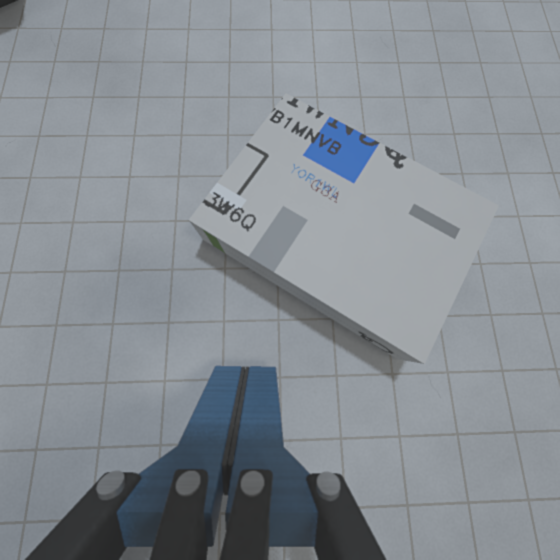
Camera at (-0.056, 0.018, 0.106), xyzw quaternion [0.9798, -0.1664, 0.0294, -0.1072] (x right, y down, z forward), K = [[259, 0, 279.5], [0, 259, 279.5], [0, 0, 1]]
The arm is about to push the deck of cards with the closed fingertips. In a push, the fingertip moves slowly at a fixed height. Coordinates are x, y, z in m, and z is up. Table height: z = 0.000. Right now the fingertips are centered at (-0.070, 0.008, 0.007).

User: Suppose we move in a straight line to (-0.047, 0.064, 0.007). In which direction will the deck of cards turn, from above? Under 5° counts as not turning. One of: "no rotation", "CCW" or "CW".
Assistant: CW

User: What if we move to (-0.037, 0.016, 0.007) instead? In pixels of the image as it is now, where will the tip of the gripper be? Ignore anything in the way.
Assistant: (321, 326)

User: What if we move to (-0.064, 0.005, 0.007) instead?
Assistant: (263, 381)
